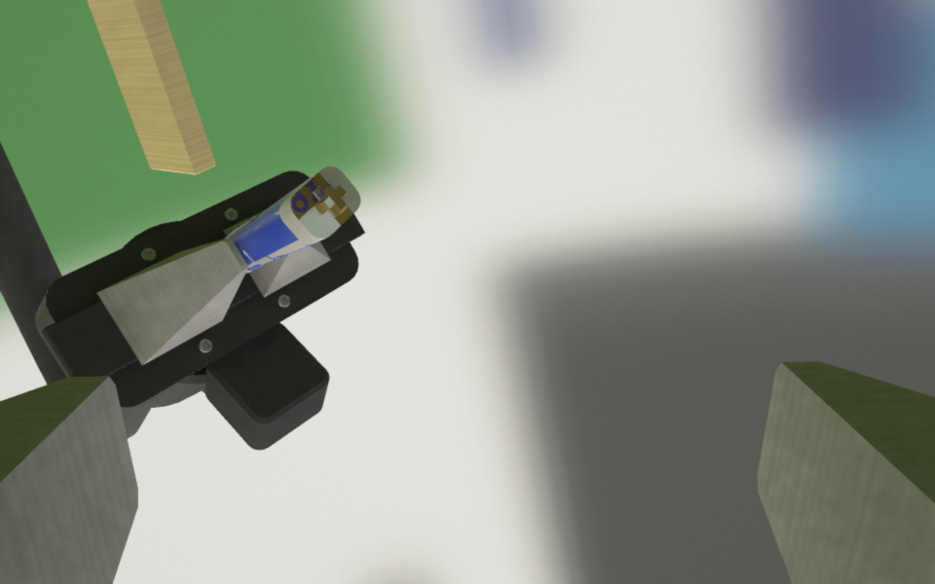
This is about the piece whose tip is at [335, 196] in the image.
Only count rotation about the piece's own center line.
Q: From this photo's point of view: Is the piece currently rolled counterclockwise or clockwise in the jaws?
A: Counterclockwise
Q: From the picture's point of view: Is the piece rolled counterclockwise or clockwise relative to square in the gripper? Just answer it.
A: Counterclockwise
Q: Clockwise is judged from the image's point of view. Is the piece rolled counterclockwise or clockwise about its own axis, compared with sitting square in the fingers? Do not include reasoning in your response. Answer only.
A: Counterclockwise
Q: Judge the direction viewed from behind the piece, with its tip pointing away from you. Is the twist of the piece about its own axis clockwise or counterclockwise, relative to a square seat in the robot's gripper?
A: Clockwise
